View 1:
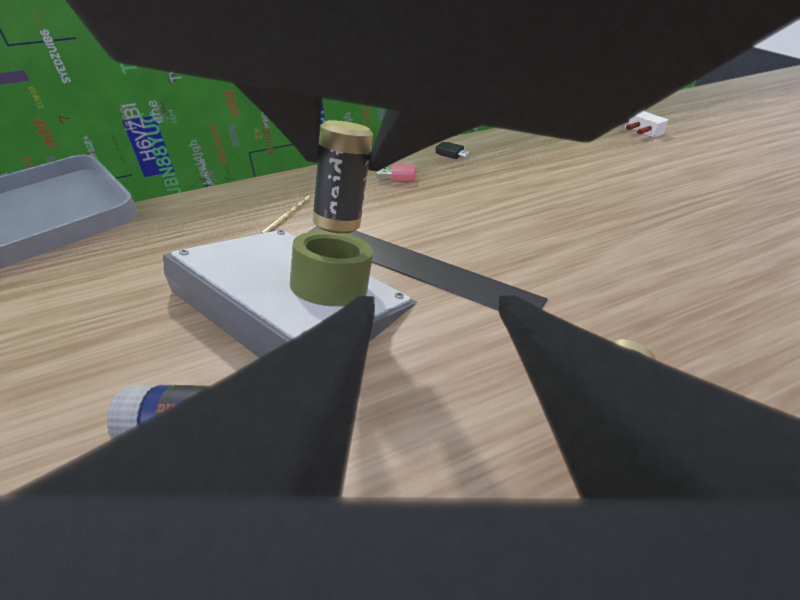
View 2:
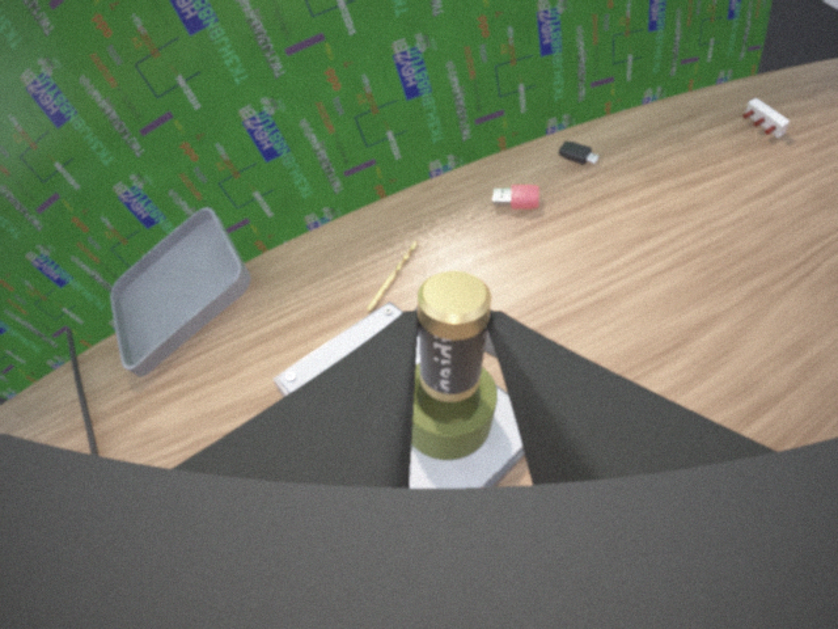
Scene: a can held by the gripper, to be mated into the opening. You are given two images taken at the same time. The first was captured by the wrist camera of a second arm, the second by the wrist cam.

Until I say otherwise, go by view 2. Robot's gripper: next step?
It's lined up and straight, so push it straight in.
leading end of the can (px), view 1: [336, 226]
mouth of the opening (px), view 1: [333, 245]
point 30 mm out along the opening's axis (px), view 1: [340, 190]
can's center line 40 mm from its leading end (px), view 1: [345, 146]
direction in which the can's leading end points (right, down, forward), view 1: [-0.17, 0.87, 0.46]
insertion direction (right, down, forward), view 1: [-0.17, 0.87, 0.46]
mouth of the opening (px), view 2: [449, 392]
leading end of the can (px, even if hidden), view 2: [450, 379]
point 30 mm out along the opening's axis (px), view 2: [451, 348]
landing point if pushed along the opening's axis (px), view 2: [449, 394]
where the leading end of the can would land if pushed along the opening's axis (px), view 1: [333, 246]
